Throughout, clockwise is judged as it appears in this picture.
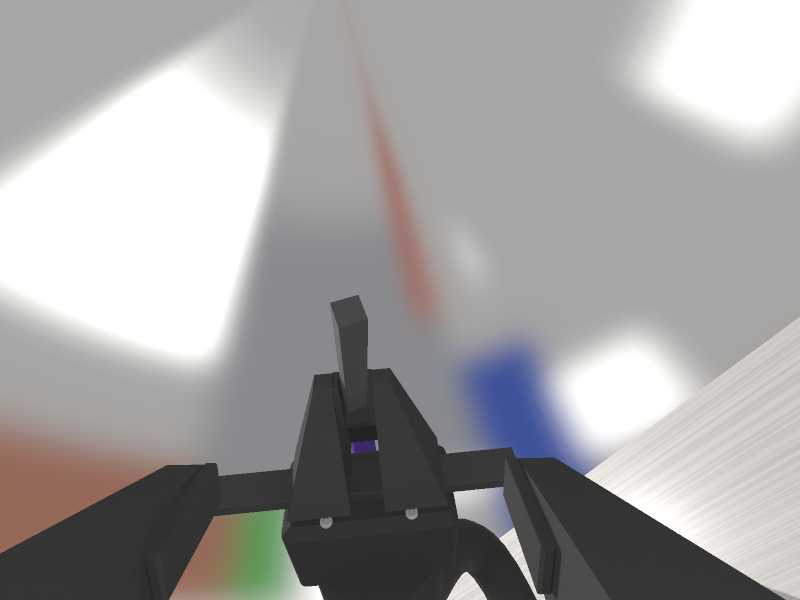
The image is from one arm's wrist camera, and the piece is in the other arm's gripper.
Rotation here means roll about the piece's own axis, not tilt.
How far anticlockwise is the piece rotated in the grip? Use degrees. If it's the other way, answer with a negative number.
16
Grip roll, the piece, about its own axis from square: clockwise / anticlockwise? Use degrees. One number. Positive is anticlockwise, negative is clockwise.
16
